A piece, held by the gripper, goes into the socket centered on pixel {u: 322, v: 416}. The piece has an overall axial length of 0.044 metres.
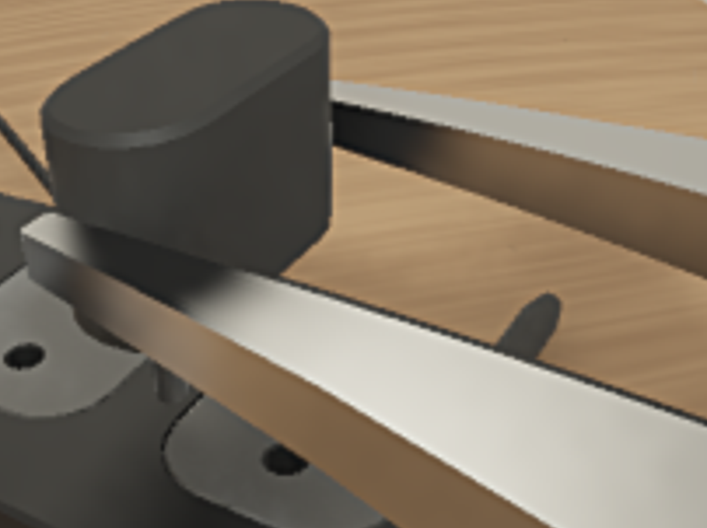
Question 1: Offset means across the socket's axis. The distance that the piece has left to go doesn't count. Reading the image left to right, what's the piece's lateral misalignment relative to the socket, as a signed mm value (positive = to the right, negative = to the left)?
-14.0 mm

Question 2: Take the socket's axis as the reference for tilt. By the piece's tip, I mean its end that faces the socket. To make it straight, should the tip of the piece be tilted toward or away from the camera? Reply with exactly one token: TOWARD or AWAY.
TOWARD

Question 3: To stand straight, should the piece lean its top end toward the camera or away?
away

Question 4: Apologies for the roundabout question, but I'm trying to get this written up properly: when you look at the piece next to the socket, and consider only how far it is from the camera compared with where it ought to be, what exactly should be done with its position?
Move it closer to the camera

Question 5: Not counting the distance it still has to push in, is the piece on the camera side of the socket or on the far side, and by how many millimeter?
On the far side, 8.7 mm.

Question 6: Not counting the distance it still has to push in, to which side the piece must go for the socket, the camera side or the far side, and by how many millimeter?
To the camera side, 8.7 mm.

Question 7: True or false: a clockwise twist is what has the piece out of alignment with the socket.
True

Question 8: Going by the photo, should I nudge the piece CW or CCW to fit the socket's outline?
Nudge it 3° CCW.

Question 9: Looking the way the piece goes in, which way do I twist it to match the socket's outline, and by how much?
Counterclockwise, 3°
